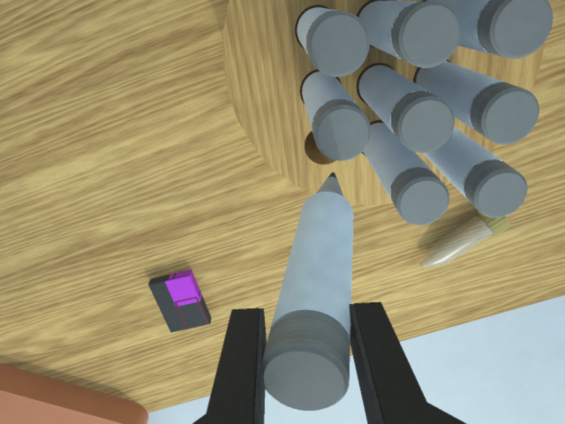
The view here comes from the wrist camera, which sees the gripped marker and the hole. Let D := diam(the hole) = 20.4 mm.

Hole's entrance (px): (324, 145)
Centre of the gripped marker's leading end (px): (332, 174)
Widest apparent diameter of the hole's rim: 41 px
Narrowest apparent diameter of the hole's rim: 38 px
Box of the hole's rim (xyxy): [304, 125, 344, 164]
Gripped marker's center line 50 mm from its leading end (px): (325, 228)
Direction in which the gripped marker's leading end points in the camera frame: [0.14, -0.45, 0.88]
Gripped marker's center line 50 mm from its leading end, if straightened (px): (350, 226)
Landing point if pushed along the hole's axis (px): (324, 148)
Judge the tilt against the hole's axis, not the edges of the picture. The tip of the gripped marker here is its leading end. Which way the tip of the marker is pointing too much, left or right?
It points too much to the right.
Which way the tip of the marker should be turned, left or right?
It should be turned to the left.
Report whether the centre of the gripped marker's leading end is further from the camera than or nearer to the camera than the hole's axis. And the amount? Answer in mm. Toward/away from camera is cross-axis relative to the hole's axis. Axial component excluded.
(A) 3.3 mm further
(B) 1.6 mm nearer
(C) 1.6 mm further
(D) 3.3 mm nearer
C
